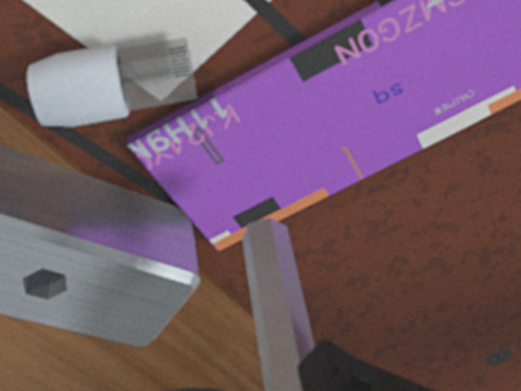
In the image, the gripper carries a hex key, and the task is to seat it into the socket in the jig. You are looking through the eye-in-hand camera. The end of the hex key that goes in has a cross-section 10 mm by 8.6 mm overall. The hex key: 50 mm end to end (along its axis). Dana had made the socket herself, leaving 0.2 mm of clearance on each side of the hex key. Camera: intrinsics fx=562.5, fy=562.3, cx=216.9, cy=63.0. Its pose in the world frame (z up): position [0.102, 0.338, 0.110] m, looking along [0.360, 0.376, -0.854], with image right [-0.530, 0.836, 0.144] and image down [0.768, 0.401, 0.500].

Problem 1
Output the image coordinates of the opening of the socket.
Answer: [45, 284]
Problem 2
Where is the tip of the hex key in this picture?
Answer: [264, 230]
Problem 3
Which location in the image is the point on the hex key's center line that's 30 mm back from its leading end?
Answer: [291, 376]
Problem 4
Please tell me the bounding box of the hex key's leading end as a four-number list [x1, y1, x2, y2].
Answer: [245, 218, 282, 242]
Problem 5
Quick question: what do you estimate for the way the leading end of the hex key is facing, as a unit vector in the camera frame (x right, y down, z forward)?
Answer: [-0.09, -0.59, 0.80]
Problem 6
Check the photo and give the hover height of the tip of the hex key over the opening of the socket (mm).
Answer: 4 mm
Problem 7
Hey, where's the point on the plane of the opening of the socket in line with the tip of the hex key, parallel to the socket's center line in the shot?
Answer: [260, 216]
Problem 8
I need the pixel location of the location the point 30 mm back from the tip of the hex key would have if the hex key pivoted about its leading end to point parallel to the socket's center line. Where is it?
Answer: [302, 365]
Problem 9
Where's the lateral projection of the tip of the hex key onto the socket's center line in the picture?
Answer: [43, 299]
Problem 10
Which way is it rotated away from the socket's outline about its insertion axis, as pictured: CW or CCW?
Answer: CW
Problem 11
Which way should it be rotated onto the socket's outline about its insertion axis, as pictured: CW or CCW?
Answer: CCW
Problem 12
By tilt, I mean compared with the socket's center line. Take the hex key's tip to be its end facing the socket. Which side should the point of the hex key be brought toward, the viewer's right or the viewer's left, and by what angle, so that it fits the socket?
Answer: The viewer's left, 3°
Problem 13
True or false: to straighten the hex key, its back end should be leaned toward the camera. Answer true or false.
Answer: true
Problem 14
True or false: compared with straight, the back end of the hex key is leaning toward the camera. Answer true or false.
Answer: false
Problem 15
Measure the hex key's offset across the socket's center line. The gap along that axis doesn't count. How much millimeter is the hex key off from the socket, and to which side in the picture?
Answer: 48 mm to the right
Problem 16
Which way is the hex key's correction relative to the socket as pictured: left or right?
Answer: Left
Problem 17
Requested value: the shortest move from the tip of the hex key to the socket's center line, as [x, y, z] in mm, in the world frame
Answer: [37.0, -33.1, 0.0]
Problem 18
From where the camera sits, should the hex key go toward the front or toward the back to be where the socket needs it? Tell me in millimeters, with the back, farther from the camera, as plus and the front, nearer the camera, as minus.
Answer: +14 mm
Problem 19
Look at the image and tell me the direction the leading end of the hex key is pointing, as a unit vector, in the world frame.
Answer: [-0.12, -0.01, -0.99]
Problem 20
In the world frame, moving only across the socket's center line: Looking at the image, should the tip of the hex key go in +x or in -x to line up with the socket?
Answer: +x
